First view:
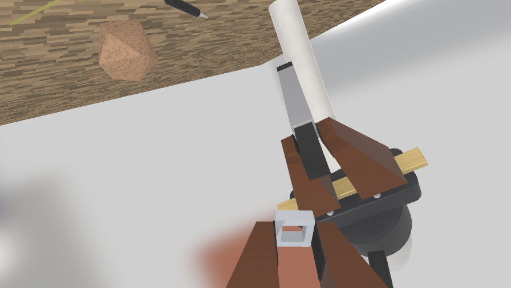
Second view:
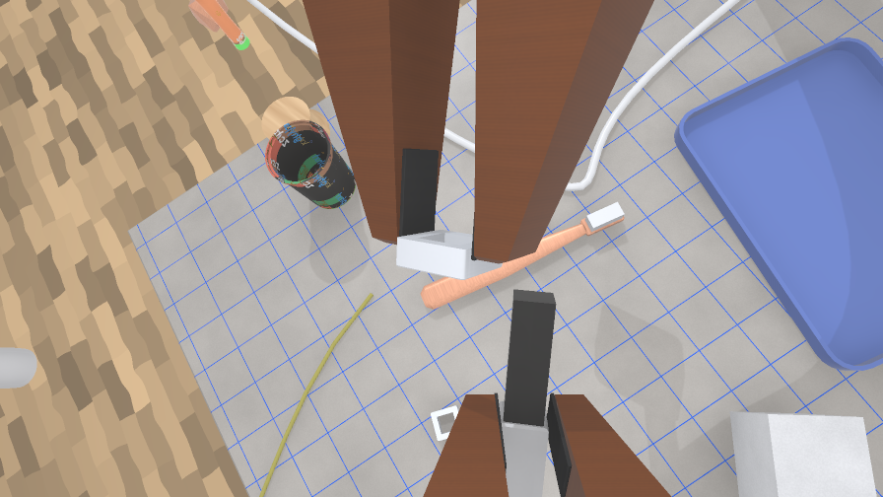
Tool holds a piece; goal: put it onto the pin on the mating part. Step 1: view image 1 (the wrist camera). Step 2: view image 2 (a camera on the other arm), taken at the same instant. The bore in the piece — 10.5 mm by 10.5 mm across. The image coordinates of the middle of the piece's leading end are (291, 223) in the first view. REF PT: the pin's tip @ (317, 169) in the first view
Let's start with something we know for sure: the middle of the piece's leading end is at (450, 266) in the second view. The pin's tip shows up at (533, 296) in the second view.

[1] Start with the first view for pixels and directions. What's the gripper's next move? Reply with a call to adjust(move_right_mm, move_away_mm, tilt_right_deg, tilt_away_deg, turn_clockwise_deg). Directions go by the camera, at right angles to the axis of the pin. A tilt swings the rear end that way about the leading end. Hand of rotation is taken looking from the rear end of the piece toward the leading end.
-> adjust(16.2, -20.3, 0, 0, -25)
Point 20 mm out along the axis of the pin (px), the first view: (326, 200)
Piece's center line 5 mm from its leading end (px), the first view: (293, 231)
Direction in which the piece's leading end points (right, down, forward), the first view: [-0.01, -0.54, 0.84]
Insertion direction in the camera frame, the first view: [-0.01, -0.54, 0.84]
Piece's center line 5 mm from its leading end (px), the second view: (451, 243)
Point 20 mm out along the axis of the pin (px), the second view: (541, 216)
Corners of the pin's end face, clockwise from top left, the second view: (513, 289), (553, 292), (556, 304), (513, 300)
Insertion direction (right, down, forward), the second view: [-0.05, 0.98, 0.19]
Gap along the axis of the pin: 9.7 mm
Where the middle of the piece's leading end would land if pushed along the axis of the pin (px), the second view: (447, 309)
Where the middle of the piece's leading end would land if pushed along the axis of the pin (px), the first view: (289, 207)
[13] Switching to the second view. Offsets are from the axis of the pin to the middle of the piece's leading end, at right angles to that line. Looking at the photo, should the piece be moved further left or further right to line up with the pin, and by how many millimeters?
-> Further right, 19.7 mm
